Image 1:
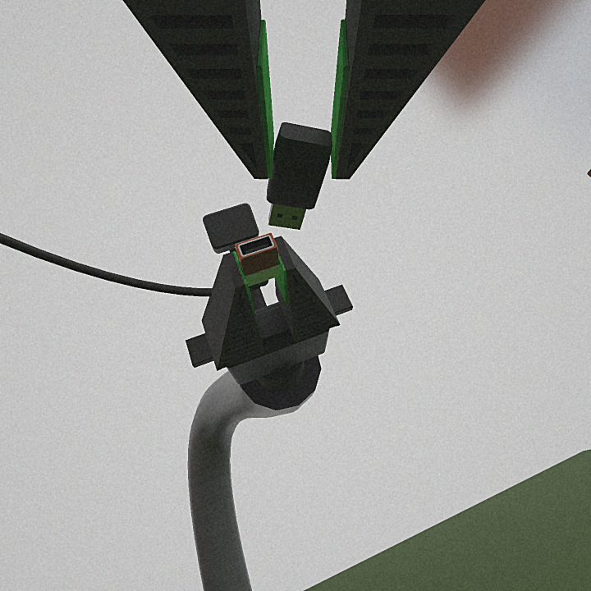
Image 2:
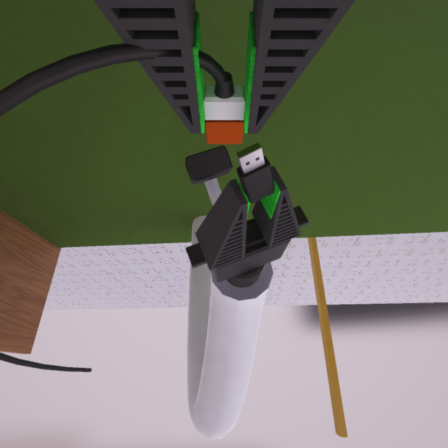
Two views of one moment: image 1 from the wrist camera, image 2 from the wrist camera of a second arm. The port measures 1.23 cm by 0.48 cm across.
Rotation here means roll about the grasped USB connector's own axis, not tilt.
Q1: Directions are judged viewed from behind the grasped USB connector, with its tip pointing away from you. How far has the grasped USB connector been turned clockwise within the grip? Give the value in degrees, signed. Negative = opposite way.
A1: -1
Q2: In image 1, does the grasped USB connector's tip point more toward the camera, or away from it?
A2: away
